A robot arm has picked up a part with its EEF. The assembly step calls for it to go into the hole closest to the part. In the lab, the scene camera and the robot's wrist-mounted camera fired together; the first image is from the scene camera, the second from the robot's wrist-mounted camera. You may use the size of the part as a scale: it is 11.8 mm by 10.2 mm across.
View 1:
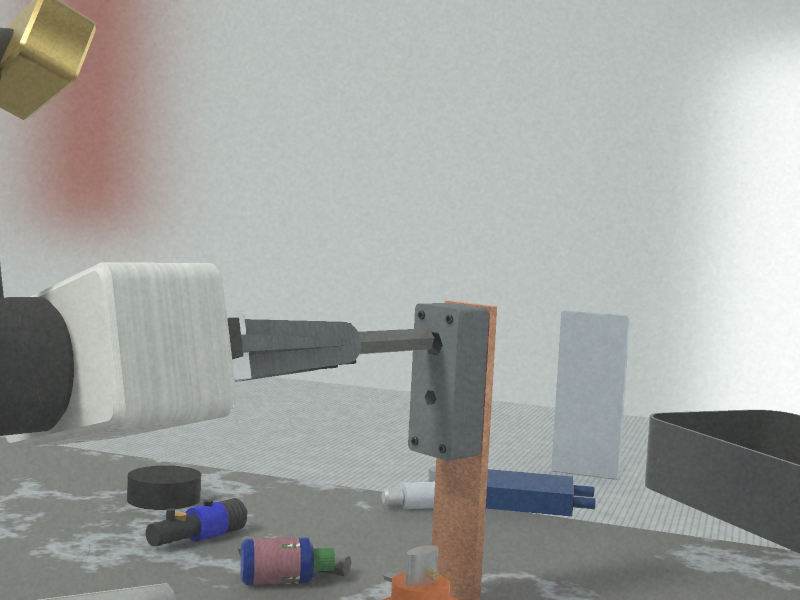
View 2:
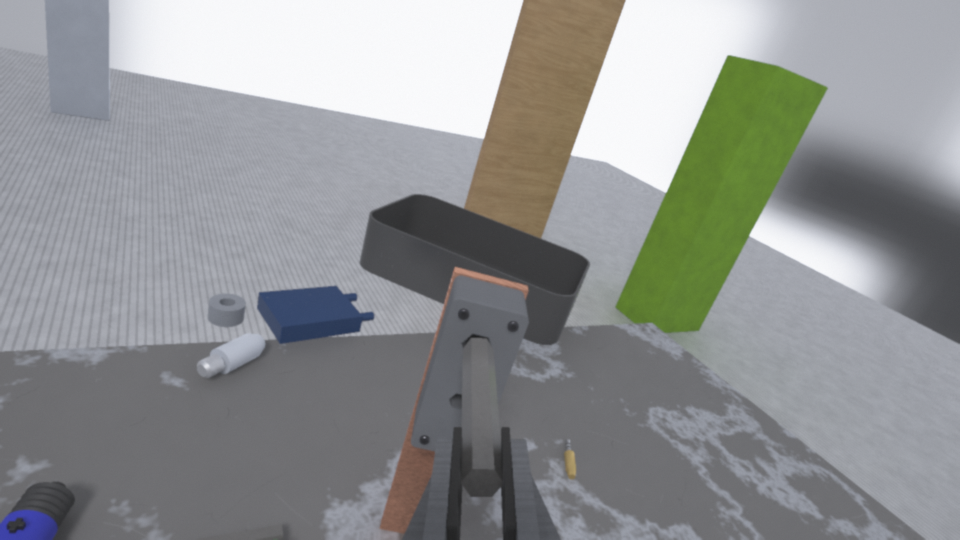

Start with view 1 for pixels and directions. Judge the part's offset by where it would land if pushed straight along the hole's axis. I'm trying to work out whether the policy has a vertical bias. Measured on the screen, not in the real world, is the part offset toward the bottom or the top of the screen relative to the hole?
Top

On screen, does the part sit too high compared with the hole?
Yes

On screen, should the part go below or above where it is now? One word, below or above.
below

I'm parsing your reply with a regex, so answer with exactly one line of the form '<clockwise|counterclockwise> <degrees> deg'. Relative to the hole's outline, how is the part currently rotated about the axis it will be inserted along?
counterclockwise 12.8 deg

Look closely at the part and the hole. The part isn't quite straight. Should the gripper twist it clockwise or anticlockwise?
clockwise

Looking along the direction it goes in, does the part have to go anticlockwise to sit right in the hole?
No
